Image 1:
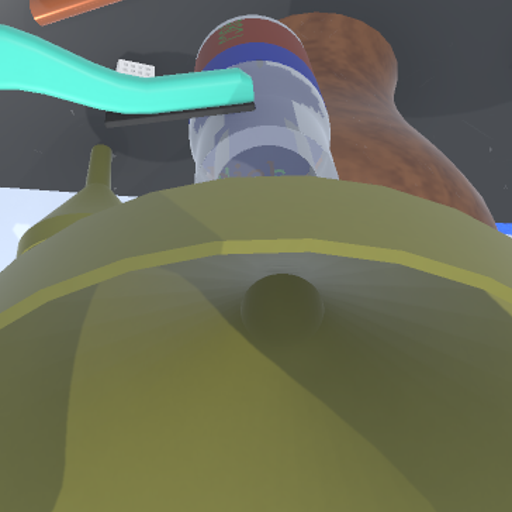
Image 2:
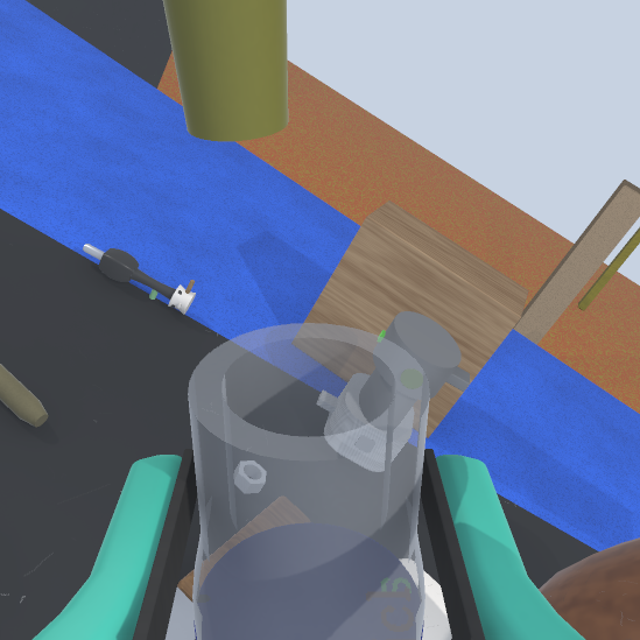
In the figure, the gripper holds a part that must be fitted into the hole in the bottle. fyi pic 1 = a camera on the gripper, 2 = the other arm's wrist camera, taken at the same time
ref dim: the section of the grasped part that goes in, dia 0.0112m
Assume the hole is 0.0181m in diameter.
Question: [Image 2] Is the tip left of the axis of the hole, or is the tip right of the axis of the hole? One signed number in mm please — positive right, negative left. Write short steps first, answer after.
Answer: Tip at (238, 124), hole at (308, 381)
Gap along the axis ≈ 26.5 mm
Pushed straight in, it lands at (249, 374)
Its miss has a component of 59.1 px left
Scale that way ≈ 9.53 px/mm
Offset = 59.1 / 9.53 = 6.2 mm
=> -6.2

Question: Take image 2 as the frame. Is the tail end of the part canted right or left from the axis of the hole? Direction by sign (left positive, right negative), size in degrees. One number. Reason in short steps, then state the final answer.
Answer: Tip at (238, 124)
10 mm back along its center line: (225, 4)
If it were straight, that would be at (232, 2)
The difference has a component of 6.2 px left
At about 12.28 px/mm, that's 6.2 / 12.28 = 0.5 mm
Its tail end leans asin(0.5 / 10) = 3° that way, so its tip points right
=> +3

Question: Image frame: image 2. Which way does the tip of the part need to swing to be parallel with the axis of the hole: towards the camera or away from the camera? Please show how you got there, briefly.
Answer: Tip at (238, 124)
10 mm back along its center line: (225, 4)
If it were straight, that would be at (232, 2)
The difference has a component of 0.8 px towards the camera
At about 1.37 px/mm, that's 0.8 / 1.37 = 0.6 mm
Its tail end leans asin(0.6 / 10) = 3° that way, so its tip points away from the camera
=> Towards

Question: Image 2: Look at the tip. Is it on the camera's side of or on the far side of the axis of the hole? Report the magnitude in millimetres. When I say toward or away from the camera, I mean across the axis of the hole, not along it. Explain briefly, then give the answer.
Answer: Image 2: tip at (238, 124), hole at (308, 381)
Image 1: tip at (282, 229), hole at (267, 195)
Let g be the gap along the axis, d the offset away from image 2's camera, and s the offset to the right in image 2
s ≈ -6.2 mm
In image 2 it looks 22.7 mm out along the axis: 0.83 g + 0.56 d + 0.03 s = 22.7
In image 1 it looks 1.5 mm across the axis (right is positive): 1.0 d + 0.02 s = 1.5
Solving: g = 26.5 mm, d = 1.6 mm
=> 1.6 mm to the far side
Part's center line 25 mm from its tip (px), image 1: (282, 317)
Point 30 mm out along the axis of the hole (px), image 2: (308, 87)
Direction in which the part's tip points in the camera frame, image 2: [0.05, 0.85, 0.52]
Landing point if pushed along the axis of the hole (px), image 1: (272, 160)
